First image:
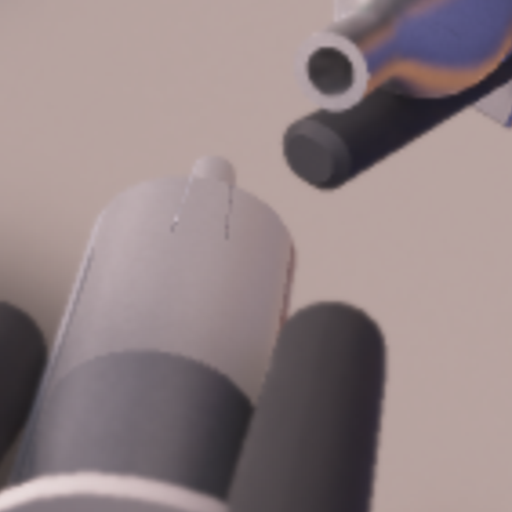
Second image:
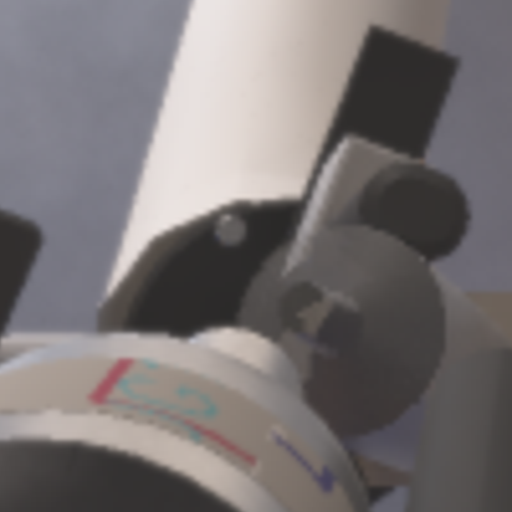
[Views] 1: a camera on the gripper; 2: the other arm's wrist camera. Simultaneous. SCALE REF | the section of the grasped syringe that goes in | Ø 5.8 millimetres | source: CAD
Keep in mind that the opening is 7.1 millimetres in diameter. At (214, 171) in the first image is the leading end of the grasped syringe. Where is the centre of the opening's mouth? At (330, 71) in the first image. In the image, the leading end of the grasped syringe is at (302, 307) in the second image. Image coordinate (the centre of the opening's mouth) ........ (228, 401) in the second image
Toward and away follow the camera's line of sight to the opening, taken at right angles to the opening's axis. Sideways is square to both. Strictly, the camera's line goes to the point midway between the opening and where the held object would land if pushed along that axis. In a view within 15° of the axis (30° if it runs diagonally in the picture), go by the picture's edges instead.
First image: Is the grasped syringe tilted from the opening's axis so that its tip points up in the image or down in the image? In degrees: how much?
up, 25 degrees
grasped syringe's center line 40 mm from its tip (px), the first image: (146, 455)
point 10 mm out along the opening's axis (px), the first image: (297, 94)
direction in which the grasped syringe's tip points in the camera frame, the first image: [-0.02, -0.57, 0.82]
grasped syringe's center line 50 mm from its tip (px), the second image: (420, 378)
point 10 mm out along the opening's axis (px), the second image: (250, 362)
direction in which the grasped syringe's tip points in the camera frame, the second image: [-0.12, -0.29, -0.95]
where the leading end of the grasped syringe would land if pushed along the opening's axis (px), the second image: (242, 424)
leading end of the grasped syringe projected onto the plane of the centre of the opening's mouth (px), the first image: (339, 83)

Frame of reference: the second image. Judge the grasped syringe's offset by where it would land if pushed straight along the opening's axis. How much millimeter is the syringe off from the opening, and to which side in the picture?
1.7 mm to the right

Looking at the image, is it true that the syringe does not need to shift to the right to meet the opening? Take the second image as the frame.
Yes
